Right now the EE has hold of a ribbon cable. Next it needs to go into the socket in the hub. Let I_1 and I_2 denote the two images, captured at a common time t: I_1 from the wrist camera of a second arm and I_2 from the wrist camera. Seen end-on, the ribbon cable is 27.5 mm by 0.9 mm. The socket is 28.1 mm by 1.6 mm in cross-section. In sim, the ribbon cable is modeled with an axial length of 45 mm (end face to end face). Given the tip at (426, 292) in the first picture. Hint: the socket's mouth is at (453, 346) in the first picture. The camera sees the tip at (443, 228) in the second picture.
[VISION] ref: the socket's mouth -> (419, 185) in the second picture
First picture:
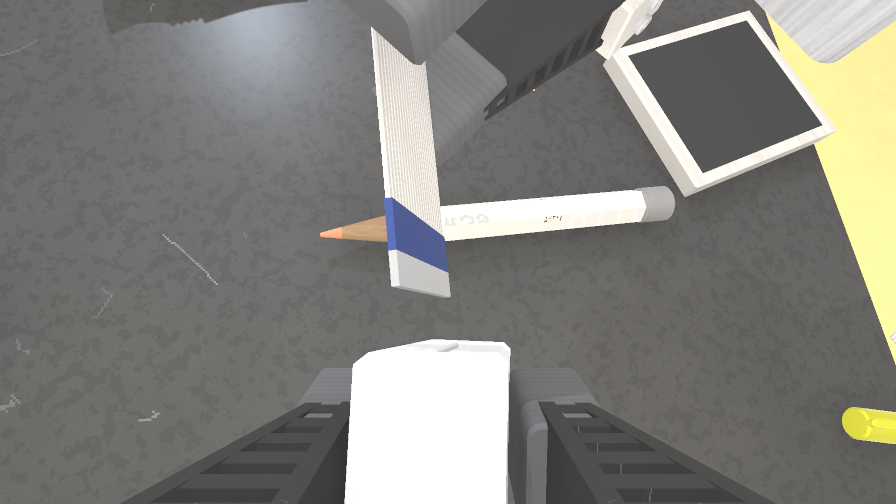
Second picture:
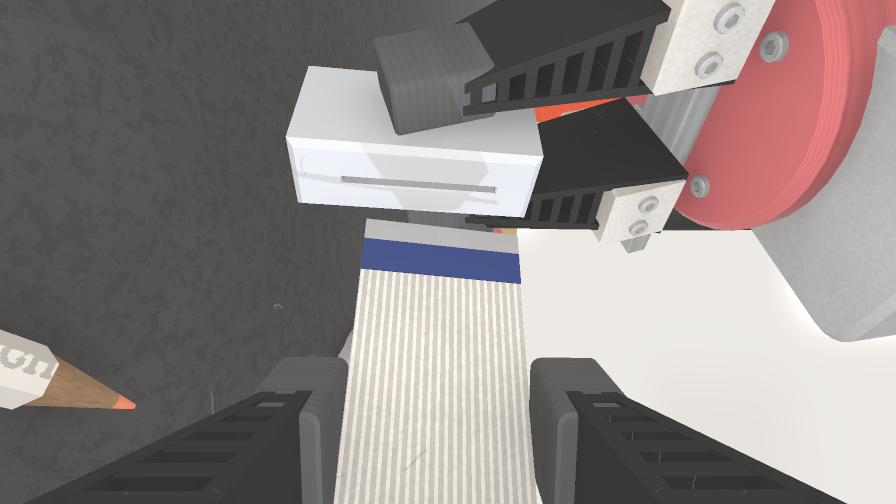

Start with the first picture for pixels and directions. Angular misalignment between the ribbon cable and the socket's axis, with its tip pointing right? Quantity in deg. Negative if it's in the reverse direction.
8

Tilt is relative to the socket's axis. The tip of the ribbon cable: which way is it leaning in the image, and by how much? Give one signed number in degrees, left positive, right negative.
-8°

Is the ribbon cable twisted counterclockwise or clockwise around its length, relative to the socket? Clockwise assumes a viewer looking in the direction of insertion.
clockwise

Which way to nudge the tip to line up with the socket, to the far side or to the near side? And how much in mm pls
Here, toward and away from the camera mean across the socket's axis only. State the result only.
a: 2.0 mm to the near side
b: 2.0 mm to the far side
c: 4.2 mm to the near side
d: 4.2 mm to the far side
d

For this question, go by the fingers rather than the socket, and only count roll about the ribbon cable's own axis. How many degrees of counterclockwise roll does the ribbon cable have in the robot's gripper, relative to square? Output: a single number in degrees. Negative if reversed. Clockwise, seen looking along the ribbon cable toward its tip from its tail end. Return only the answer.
-9

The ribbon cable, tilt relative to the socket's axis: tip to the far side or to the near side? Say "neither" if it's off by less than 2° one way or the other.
neither
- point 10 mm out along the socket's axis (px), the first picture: (455, 276)
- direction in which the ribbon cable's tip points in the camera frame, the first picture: [0.10, 0.98, -0.16]
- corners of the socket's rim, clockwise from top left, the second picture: (341, 177), (495, 187), (494, 194), (342, 183)
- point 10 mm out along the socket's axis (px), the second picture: (417, 226)
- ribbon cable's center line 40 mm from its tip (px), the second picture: (438, 468)
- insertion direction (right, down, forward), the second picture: [-0.01, -0.77, 0.63]
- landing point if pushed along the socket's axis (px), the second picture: (443, 200)
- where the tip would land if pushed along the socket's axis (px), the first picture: (424, 346)
